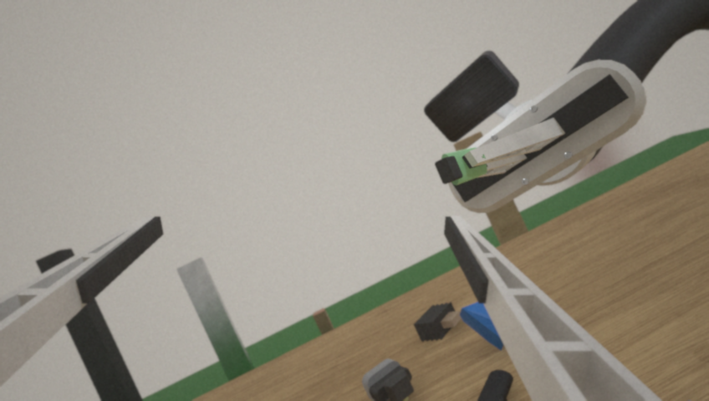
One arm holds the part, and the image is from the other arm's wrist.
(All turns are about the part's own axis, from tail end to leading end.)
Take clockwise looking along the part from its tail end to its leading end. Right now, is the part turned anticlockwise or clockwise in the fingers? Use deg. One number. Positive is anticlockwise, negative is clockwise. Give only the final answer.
11
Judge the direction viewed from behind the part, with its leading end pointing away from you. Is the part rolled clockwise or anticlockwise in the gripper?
Anticlockwise
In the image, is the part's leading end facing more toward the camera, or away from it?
Toward
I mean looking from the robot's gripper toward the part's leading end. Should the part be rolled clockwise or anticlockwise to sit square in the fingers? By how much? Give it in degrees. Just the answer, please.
Clockwise, 11°
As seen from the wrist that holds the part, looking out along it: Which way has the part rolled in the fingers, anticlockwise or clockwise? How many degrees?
Anticlockwise, 11°
